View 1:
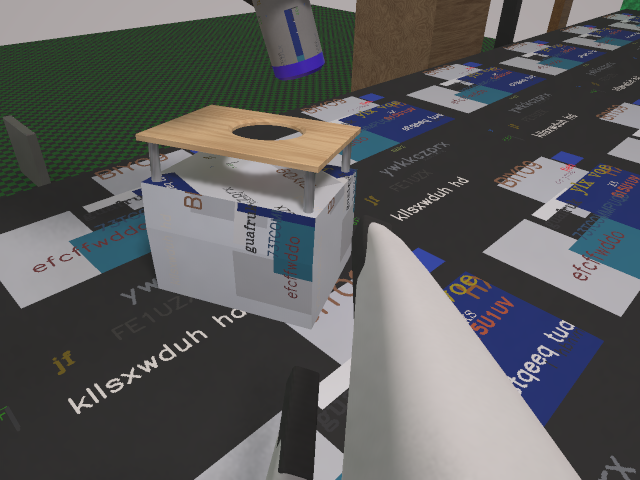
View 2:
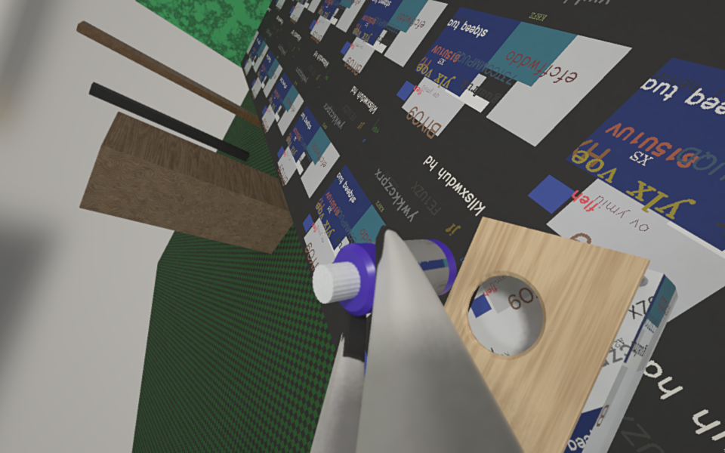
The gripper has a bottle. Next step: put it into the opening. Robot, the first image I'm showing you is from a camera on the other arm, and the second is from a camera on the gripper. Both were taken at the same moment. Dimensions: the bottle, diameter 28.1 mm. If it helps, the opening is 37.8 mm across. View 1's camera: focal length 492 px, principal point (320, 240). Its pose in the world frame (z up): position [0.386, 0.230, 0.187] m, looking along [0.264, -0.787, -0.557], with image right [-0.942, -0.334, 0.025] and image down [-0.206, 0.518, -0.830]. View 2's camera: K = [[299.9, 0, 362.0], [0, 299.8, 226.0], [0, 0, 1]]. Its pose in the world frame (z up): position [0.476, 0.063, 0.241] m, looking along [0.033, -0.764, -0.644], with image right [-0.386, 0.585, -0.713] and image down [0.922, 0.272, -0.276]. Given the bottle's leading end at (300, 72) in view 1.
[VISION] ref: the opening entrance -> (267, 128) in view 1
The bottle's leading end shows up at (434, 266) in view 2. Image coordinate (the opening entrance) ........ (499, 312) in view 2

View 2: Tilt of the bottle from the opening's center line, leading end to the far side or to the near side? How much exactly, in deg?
far side, 6 degrees
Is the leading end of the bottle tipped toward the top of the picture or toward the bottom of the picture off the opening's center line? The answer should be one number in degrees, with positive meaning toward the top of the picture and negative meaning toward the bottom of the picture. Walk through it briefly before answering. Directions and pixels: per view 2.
Leading end at (434, 266)
50 mm back along its center line: (356, 278)
If it were straight, that would be at (356, 239)
The difference has a component of 37.5 px toward the bottom of the picture
At about 2.49 px/mm, that's 37.5 / 2.49 = 15.1 mm
Its rear end leans asin(15.1 / 50) = 18° that way, so its leading end points toward the top of the picture
Answer: 18
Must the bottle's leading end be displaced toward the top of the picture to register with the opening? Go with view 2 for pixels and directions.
no
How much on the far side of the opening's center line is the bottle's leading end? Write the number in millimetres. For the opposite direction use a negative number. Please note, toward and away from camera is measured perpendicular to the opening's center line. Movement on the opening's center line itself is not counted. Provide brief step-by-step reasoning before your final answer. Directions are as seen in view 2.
View 2: leading end at (434, 266), opening at (499, 312)
View 1: leading end at (300, 72), opening at (267, 128)
Let g be the gap along the axis, d the offset away from view 2's camera, and s the offset downward in view 2
s ≈ -11.8 mm
In view 2 it looks 32.7 mm out along the axis: 0.47 g + 0.88 d + 0.07 s = 32.7
In view 1 it looks 30.5 mm out along the axis: 0.96 g + 0.26 d + 0.07 s = 30.5
Solving: g = 26.1 mm, d = 24.2 mm
Answer: 24.2
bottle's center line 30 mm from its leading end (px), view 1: (284, 14)
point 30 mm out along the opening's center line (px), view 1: (268, 69)
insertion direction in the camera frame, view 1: [-0.06, 0.88, 0.47]
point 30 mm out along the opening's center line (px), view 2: (463, 303)
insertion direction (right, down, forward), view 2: [0.77, 0.30, 0.56]
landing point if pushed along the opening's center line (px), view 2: (464, 277)
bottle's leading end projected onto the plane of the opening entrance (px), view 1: (299, 119)
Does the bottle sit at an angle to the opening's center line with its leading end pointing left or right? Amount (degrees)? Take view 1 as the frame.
right, 18 degrees
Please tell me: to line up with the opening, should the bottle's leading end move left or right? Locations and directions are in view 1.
left
